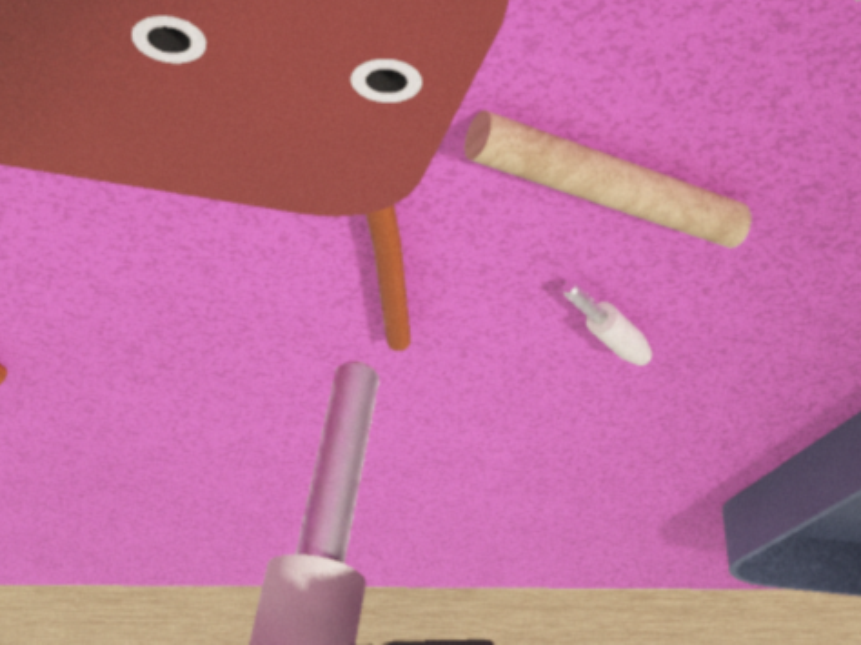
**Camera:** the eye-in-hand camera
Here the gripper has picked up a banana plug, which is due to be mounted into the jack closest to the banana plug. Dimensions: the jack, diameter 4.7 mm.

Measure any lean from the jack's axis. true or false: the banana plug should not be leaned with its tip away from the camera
true
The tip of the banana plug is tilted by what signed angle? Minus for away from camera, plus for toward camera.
-3.2°
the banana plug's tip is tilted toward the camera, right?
no
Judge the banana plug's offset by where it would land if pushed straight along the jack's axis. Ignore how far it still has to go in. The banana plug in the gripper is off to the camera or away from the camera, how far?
To the camera, 3.4 mm.
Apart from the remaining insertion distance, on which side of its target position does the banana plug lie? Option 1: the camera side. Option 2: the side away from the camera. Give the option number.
1
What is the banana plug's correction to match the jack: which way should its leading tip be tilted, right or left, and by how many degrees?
Left, 7.0 degrees
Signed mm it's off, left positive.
0.9 mm
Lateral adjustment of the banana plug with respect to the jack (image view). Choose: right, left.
Right
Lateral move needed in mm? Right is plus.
0.9 mm
